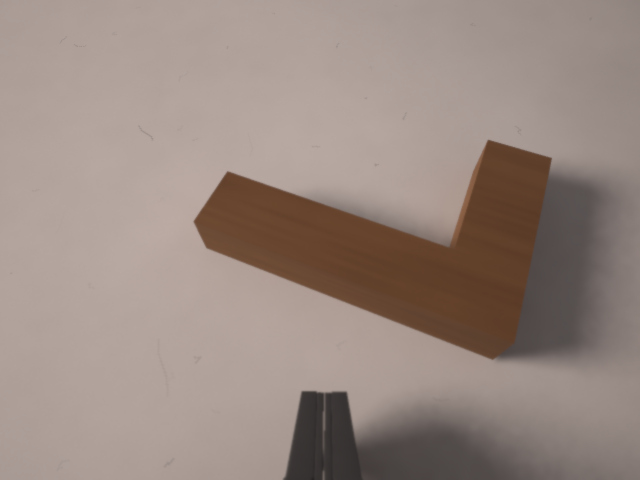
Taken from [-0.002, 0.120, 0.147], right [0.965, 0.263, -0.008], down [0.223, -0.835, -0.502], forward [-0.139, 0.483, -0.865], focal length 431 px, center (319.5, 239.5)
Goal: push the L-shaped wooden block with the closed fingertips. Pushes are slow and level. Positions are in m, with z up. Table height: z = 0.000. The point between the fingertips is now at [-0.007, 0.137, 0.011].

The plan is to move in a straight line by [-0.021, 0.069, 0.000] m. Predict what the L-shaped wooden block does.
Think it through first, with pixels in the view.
The push goes from [323, 424] to [317, 218].
In the view, it goes mostly up.
The center of mass is at [401, 245].
The push's line passes left of the center of mass.
Pushing up, left of the center of mass, turns it clockwise.
Answer: It slides, and turns clockwise by about 30° (seen from above).
